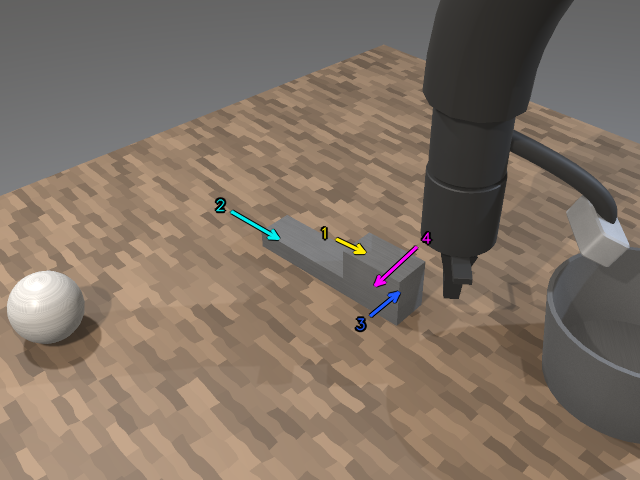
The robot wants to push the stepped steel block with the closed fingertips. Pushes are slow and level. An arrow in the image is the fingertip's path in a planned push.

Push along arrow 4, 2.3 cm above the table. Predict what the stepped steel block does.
It slides, and turns clockwise by about 25° (seen from above).
